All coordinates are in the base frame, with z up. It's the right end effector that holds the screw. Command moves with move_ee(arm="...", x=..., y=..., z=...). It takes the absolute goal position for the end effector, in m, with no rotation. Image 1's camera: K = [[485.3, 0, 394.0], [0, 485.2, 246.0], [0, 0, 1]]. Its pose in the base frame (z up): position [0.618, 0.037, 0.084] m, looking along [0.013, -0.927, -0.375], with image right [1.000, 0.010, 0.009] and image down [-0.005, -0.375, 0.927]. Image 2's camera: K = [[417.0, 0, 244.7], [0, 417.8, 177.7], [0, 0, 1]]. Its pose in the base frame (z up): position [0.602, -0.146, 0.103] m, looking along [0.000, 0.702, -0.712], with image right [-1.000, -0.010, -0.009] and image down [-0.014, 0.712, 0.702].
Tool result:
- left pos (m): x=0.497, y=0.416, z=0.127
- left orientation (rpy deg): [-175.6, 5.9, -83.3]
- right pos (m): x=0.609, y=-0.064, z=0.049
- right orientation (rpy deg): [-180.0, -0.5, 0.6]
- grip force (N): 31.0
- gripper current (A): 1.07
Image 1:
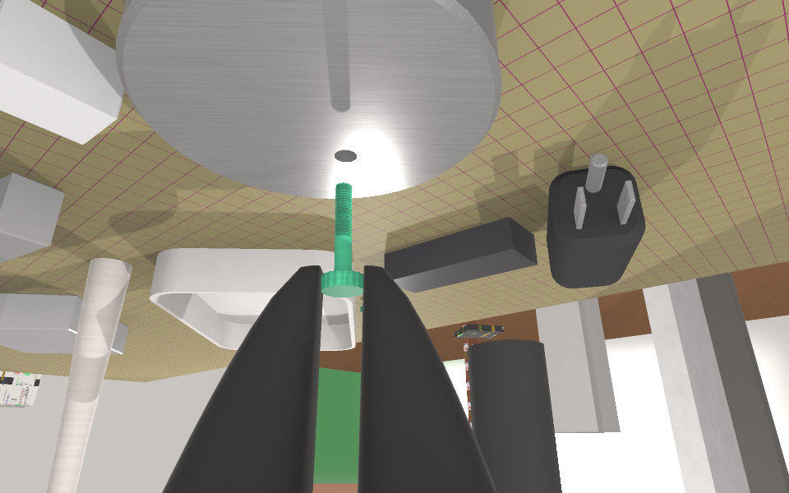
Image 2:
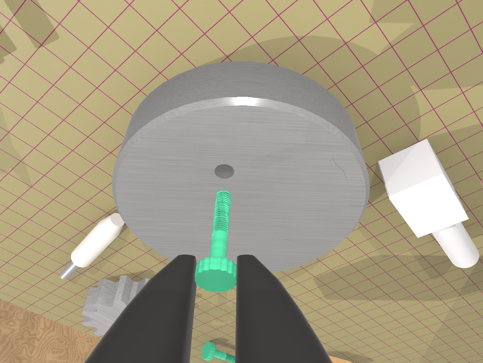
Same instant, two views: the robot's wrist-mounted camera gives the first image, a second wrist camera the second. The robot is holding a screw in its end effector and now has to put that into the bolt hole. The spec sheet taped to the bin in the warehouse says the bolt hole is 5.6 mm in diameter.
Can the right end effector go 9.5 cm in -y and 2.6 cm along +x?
move_ee(arm="right", x=0.635, y=-0.159, z=0.049)
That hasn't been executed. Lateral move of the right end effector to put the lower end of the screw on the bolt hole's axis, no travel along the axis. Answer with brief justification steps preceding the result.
Now at x=0.609, y=-0.064, z=0.049
Move by x=0.000, y=-0.001, z=0.000
x: 0.609 + 0.000 = 0.609
y: -0.064 - 0.001 = -0.065
z: 0.049 + 0.000 = 0.049
Final answer: move_ee(arm="right", x=0.609, y=-0.065, z=0.049)
